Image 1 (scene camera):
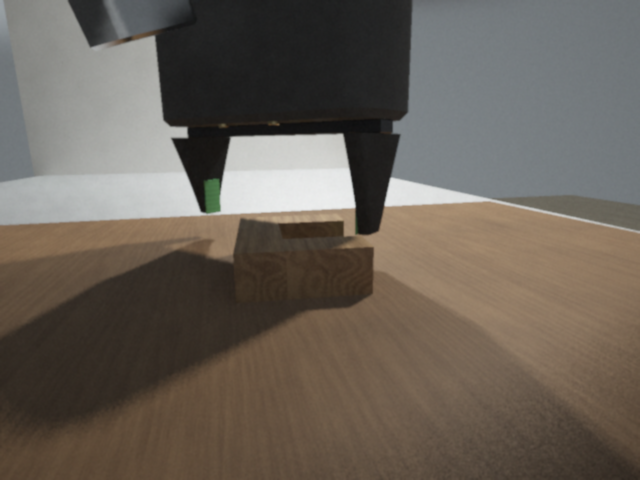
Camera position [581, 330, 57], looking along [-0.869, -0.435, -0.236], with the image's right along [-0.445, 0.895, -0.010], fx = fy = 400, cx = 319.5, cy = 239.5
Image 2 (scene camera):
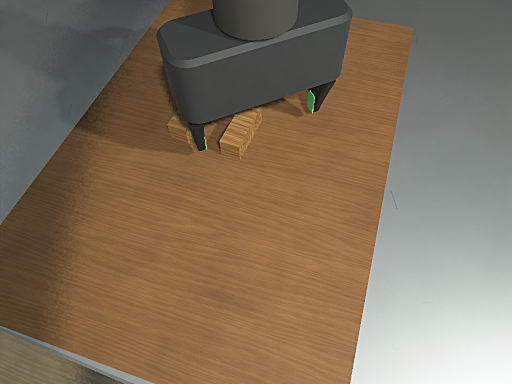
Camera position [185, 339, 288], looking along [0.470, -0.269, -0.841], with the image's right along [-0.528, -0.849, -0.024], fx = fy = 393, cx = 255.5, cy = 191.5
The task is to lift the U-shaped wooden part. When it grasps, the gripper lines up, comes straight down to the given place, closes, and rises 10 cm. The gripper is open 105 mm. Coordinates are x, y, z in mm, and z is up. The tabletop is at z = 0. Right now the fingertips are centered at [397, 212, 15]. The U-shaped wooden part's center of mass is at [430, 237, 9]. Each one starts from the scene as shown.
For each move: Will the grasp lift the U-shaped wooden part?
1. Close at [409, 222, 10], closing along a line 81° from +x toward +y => Yes.
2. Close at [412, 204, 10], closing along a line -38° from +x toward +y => No.
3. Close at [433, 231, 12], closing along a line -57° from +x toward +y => Yes.
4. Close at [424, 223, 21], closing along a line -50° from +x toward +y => No.
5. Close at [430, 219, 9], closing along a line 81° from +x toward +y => No.
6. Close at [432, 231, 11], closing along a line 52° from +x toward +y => Yes.
